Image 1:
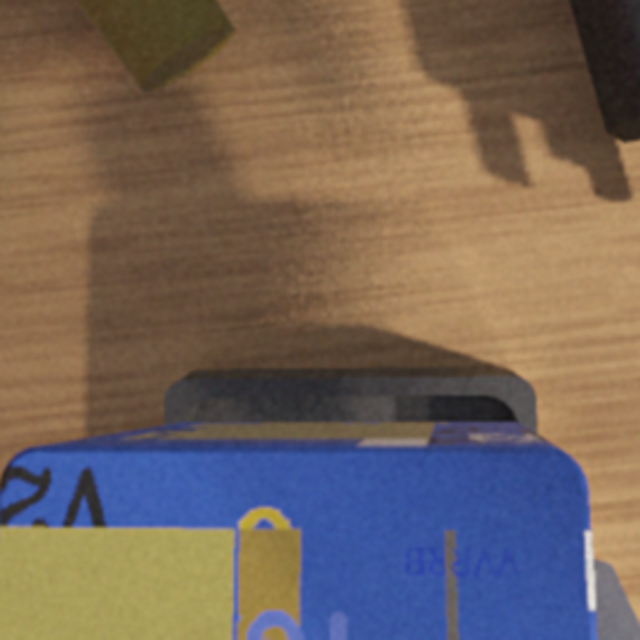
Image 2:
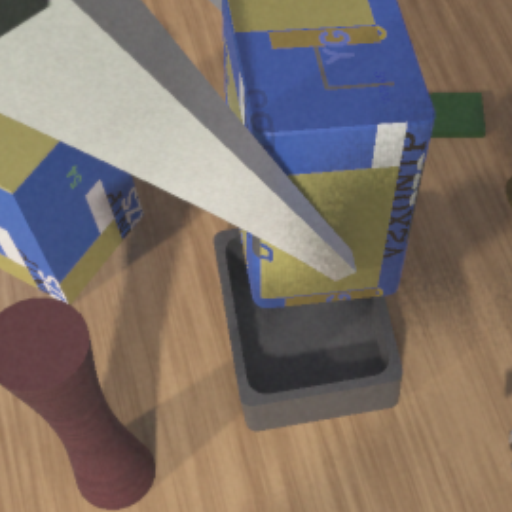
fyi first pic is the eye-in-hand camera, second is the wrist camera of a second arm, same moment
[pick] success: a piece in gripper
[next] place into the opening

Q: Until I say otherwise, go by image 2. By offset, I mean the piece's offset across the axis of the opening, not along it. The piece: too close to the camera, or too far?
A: Too far
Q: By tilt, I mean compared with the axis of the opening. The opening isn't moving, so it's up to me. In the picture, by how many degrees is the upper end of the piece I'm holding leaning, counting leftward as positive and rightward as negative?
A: -5°
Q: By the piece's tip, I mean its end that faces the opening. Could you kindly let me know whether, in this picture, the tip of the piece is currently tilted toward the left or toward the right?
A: The tip is tilted toward the left.
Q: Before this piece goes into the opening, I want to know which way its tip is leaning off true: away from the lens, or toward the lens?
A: Toward the lens
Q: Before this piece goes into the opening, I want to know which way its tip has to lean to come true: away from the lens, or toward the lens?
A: Away from the lens
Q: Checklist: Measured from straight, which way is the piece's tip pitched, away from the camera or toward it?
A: The tip is pitched 5° toward the camera.
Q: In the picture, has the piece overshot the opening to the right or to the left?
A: It has overshot to the right.
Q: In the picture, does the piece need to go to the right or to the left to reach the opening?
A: It needs to go to the left.
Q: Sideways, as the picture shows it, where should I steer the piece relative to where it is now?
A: Further left
